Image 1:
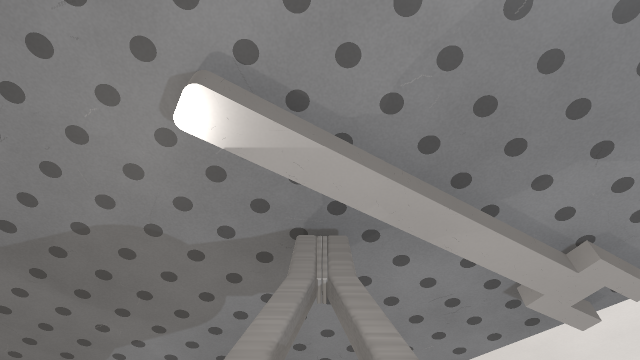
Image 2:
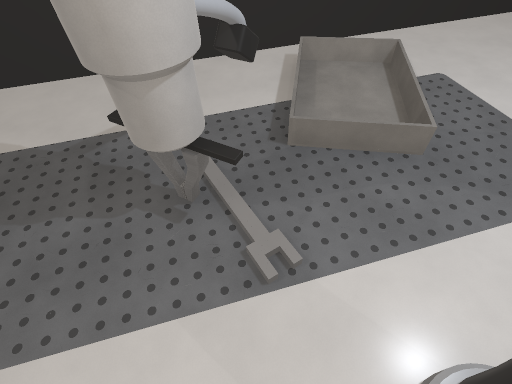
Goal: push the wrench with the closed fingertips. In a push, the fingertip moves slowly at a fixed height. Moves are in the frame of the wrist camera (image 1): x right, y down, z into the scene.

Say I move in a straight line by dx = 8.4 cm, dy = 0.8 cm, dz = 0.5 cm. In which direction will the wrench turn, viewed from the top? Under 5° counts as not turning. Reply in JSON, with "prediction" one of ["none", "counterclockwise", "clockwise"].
{"prediction": "counterclockwise"}
